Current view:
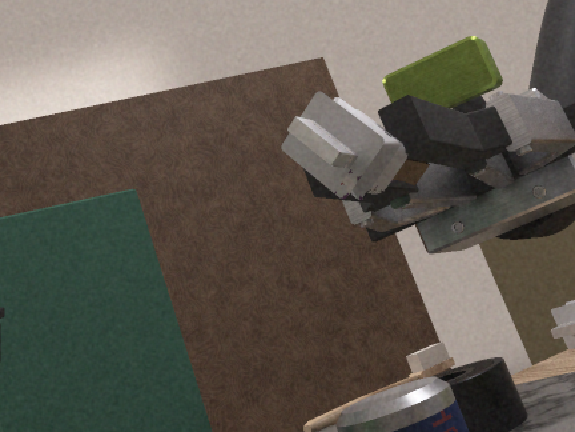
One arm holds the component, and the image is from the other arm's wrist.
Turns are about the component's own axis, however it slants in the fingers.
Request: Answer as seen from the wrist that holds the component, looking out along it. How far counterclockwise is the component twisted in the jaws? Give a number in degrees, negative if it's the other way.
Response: -29
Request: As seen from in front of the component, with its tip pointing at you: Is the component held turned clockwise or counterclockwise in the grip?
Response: counterclockwise
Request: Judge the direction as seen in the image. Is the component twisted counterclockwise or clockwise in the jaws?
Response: counterclockwise
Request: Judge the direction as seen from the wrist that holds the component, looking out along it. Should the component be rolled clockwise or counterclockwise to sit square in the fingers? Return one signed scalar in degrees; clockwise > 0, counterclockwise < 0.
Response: -29
